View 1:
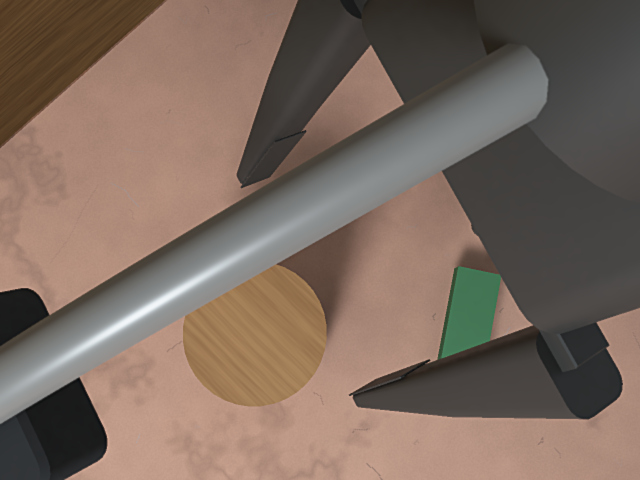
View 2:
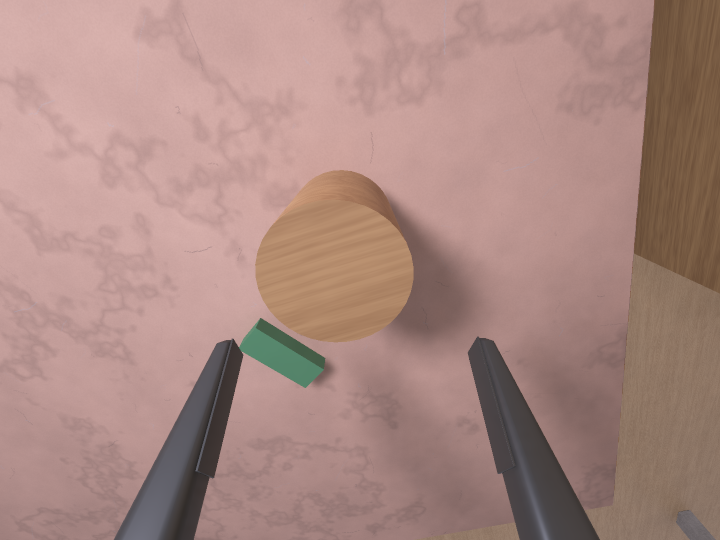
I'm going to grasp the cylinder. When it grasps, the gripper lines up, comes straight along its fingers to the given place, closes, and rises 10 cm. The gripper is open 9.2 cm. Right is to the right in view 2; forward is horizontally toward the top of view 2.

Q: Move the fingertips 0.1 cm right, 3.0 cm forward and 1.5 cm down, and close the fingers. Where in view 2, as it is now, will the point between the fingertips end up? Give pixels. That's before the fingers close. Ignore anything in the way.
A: [357, 260]

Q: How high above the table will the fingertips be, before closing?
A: 6.1 cm

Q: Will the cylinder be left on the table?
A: No.
